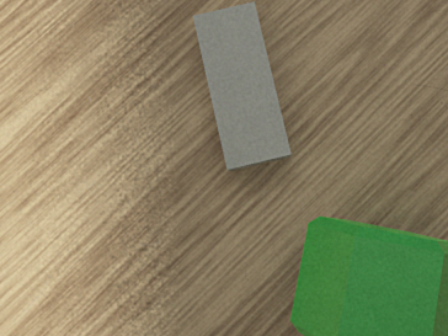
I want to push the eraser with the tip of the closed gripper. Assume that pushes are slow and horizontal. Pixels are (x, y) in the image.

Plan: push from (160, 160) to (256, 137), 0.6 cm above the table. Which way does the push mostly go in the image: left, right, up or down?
right

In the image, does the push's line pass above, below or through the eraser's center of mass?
Below it

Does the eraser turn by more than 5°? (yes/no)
yes
